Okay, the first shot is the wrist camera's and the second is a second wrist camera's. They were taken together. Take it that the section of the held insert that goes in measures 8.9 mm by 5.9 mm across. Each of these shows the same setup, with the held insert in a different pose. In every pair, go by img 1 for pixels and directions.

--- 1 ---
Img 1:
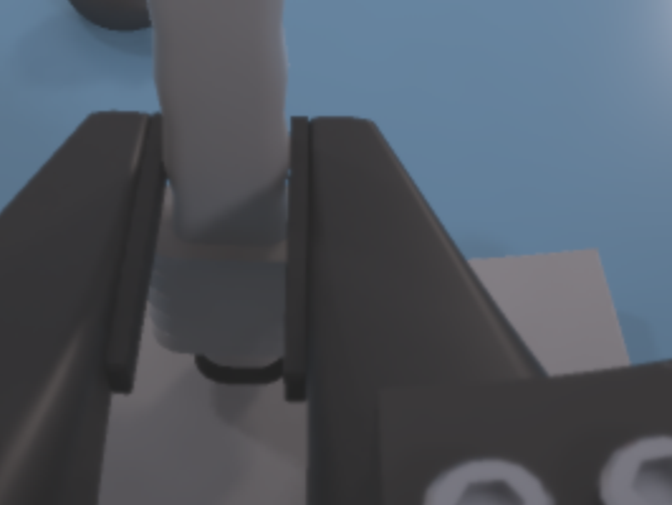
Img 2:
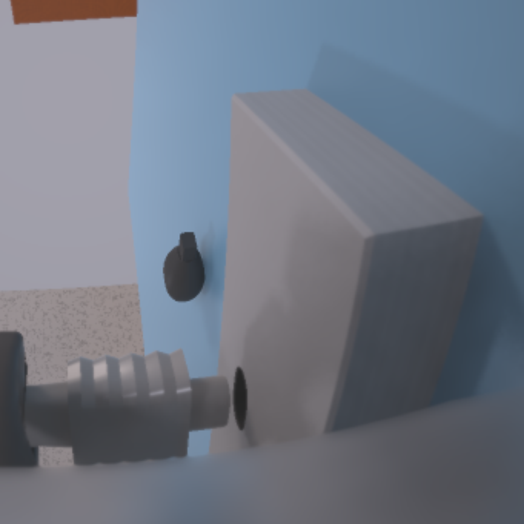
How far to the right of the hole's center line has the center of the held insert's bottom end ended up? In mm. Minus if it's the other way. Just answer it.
0.0

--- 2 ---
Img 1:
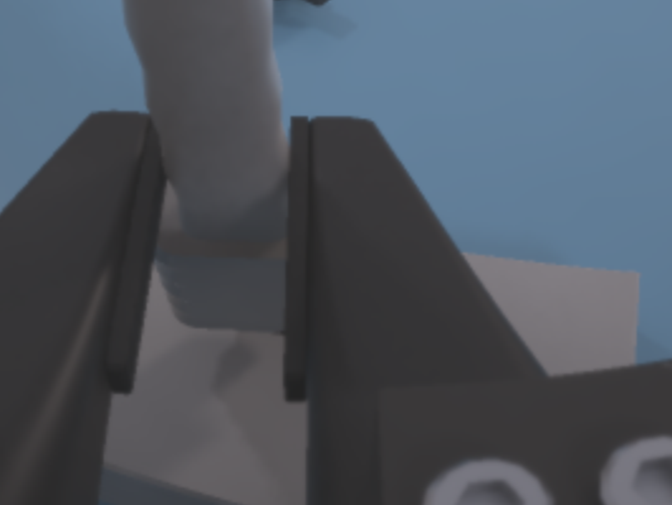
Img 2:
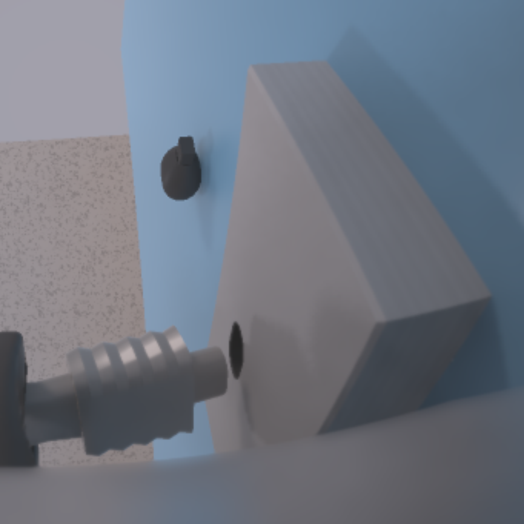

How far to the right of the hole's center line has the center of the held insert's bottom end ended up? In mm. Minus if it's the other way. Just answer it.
-1.2
